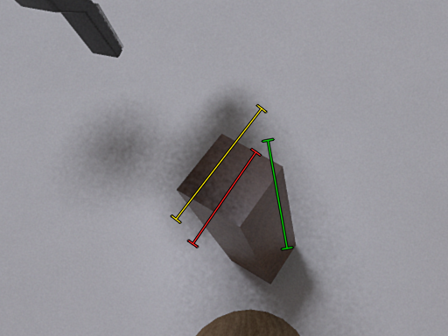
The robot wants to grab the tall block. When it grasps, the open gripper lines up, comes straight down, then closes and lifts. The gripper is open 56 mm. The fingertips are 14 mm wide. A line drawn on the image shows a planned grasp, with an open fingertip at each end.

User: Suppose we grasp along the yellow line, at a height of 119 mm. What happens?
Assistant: The fingers miss it, and close on air.
